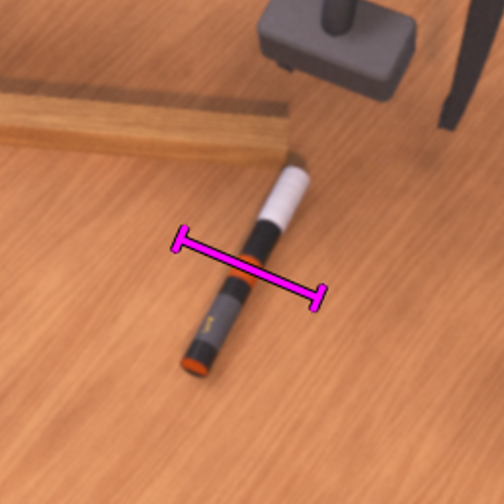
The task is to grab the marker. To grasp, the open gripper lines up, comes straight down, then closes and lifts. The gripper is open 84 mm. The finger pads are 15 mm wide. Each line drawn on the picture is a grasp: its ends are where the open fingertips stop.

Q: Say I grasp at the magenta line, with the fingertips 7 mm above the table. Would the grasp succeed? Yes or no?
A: Yes
